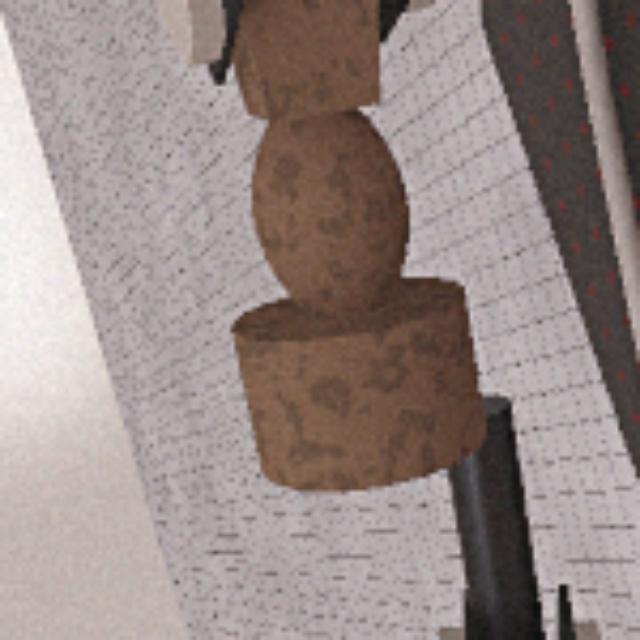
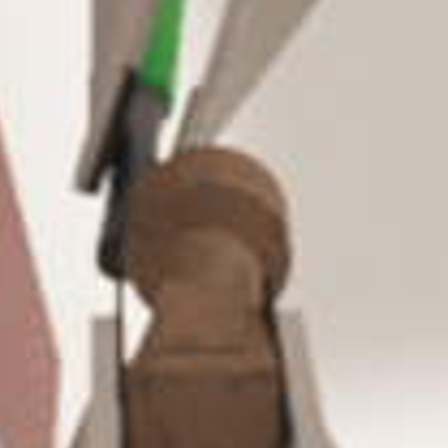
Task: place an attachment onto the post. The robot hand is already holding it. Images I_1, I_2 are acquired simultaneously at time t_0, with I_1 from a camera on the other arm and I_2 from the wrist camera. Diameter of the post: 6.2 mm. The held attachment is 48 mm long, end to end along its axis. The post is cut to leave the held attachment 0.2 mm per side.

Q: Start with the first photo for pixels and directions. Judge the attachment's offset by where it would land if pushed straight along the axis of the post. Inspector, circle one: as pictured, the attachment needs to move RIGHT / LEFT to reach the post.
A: Right
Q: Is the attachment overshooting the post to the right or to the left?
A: left
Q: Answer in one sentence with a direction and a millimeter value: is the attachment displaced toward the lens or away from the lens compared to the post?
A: It is displaced 7.8 mm toward the lens.
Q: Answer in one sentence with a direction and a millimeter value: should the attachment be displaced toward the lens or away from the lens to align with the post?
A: It should be displaced 7.8 mm away from the lens.
